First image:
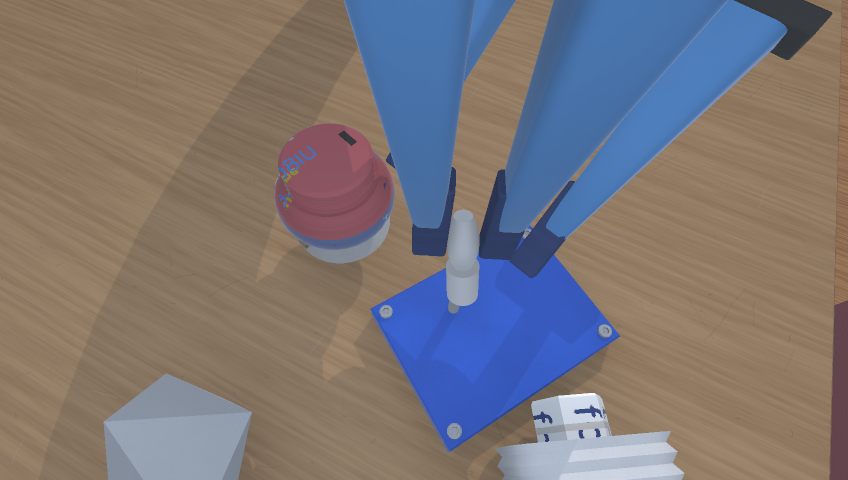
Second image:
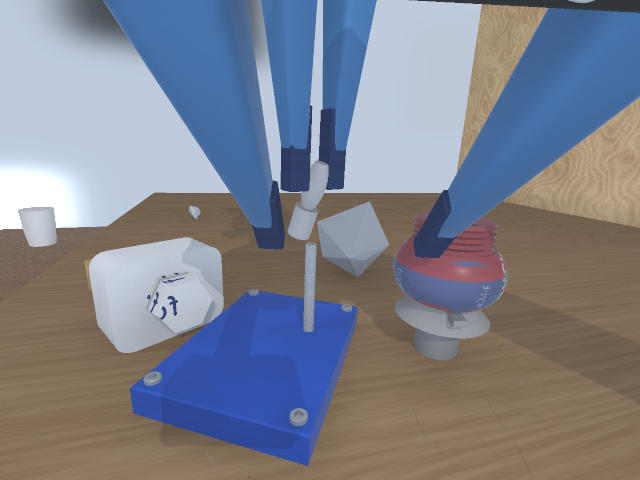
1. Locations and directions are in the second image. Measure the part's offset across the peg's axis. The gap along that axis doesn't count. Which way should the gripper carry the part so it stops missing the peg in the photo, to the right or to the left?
It should carry it to the right.
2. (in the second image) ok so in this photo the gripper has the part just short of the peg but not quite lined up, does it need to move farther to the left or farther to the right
farther to the right
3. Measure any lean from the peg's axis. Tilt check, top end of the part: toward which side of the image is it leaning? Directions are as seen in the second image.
Right
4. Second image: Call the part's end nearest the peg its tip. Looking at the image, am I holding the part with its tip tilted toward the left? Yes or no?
Yes
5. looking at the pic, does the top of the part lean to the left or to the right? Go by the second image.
right
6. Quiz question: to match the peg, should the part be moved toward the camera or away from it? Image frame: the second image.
Toward it
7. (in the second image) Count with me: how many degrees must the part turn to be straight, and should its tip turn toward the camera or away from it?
11 degrees, toward the camera.
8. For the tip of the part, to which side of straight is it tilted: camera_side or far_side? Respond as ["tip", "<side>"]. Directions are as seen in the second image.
["tip", "far_side"]
